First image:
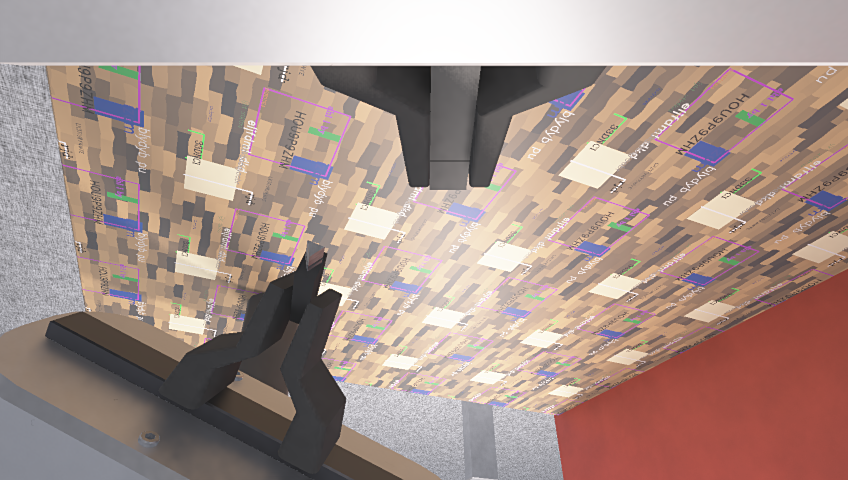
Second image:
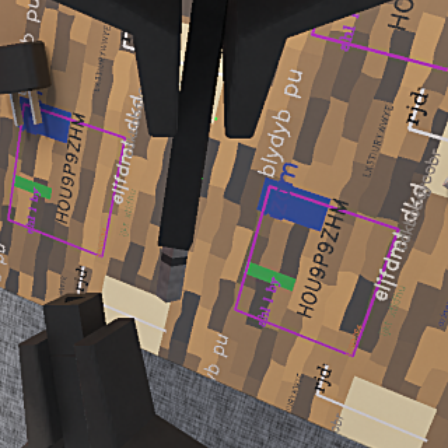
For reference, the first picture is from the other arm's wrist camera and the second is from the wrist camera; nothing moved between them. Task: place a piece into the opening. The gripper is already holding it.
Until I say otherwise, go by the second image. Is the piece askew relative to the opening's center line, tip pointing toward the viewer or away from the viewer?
Away
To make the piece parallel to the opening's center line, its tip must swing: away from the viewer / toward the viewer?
Toward
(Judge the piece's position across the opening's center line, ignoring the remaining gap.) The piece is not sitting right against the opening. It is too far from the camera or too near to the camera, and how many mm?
Too near to the camera, by 31 mm.
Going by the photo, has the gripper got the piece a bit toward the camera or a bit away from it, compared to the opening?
A bit toward the camera, 31 mm.
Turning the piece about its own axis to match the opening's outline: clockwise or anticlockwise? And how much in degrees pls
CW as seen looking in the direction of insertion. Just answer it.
18° clockwise
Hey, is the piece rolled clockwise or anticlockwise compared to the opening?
Anticlockwise
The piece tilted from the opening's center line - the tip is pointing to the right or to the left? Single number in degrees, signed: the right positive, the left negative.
-16
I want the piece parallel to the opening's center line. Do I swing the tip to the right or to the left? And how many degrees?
16° right
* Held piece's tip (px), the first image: (314, 247)
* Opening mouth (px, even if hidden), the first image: (447, 173)
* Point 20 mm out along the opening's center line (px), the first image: (444, 220)
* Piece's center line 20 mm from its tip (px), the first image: (308, 278)
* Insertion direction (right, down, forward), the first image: [0.00, -0.51, -0.86]
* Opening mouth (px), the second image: (72, 298)
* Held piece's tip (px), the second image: (167, 299)
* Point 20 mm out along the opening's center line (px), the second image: (57, 201)
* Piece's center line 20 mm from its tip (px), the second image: (185, 178)
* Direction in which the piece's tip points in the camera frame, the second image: [-0.14, 0.98, 0.15]
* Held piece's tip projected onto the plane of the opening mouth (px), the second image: (170, 323)
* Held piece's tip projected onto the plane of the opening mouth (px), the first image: (310, 238)
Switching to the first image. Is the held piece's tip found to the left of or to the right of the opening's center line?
Left
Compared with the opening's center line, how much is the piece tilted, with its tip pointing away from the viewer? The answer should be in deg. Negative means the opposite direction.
-8
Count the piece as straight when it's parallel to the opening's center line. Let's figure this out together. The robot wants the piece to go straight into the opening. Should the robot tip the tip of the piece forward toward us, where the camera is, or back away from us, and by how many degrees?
Back away from us, 8 degrees.
